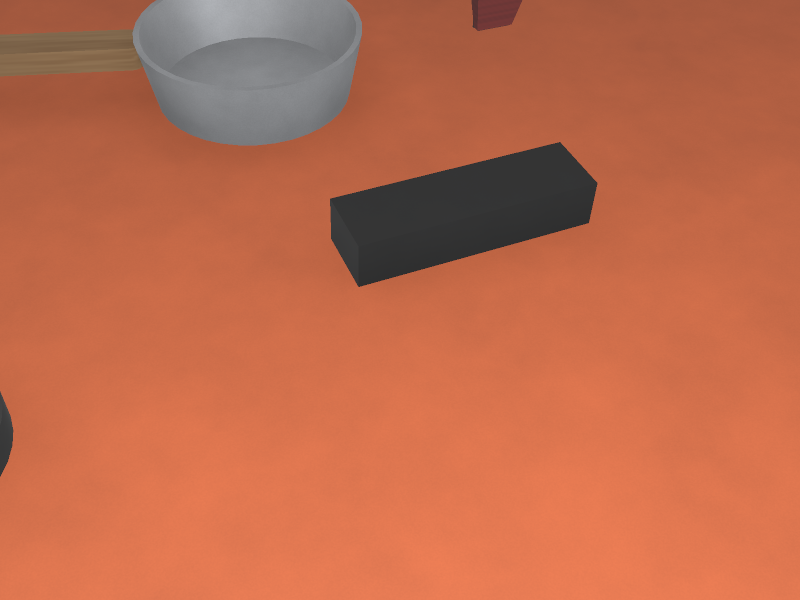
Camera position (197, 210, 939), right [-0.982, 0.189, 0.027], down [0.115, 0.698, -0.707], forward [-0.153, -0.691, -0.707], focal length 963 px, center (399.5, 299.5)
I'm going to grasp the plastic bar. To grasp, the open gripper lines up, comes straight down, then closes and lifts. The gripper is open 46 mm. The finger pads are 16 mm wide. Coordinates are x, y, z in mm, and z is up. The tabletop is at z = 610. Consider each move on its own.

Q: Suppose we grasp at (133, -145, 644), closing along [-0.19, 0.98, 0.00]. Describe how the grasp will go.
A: The fingers miss it, and close on air.

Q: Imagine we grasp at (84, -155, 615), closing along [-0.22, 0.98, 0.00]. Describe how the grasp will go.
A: It's held firmly, and lifts cleanly.

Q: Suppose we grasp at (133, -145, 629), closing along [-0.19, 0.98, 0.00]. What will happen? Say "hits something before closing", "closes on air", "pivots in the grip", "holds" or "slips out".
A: holds
